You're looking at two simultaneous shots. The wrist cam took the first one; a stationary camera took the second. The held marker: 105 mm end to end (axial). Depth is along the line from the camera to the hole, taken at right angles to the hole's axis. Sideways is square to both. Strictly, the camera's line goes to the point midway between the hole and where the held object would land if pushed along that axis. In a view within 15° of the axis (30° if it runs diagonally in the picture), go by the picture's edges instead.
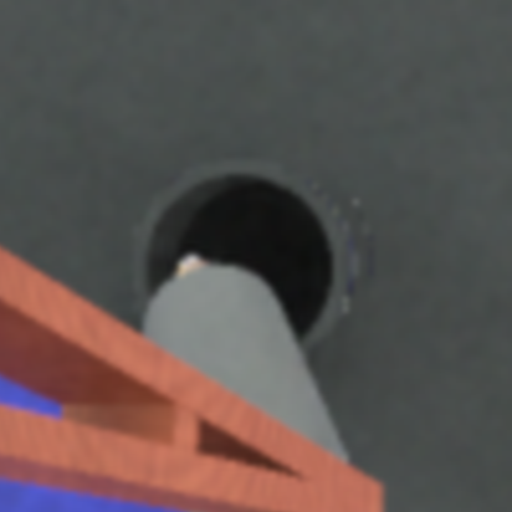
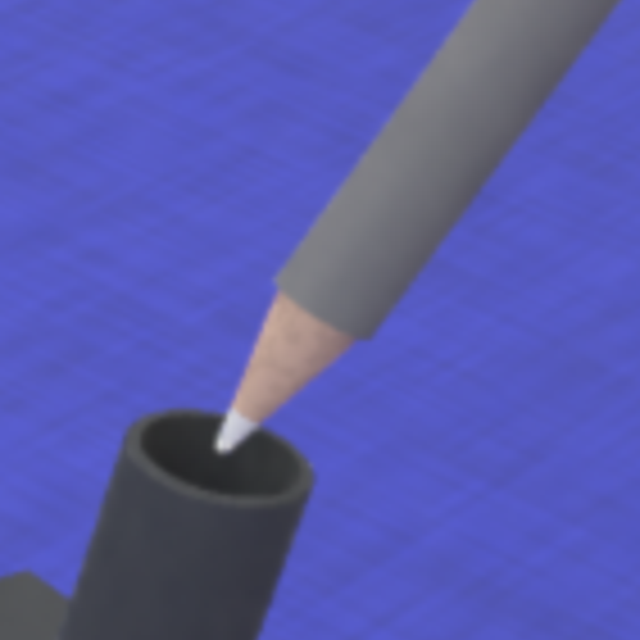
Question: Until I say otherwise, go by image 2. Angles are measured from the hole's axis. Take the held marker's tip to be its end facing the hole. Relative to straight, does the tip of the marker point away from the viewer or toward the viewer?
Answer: toward
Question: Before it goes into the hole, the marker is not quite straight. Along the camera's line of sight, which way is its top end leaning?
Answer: Away from the camera
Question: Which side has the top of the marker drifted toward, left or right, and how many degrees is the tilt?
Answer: Right, 17°
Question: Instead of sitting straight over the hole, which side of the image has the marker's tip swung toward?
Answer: Left
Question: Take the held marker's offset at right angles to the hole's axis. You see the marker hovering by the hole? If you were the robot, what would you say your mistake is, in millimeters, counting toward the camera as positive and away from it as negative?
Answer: +4.7 mm
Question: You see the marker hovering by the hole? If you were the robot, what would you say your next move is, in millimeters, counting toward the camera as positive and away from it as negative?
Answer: -4.7 mm
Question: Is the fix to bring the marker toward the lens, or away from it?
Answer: Away from the lens, 4.7 mm.
